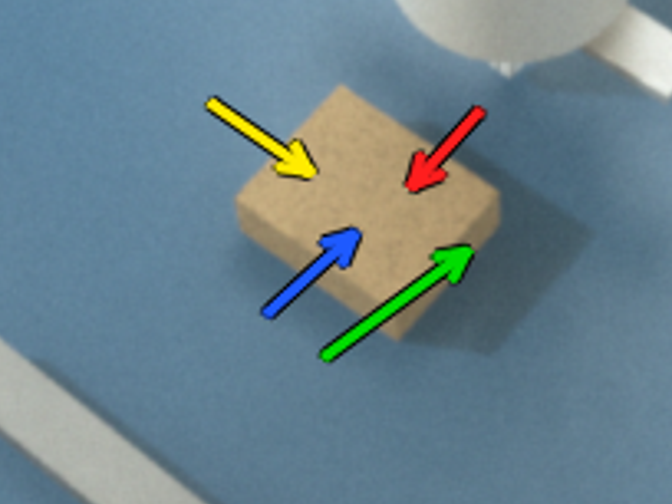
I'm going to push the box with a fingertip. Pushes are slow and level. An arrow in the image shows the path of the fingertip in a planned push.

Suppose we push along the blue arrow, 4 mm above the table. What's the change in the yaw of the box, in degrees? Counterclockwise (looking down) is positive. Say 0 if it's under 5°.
0
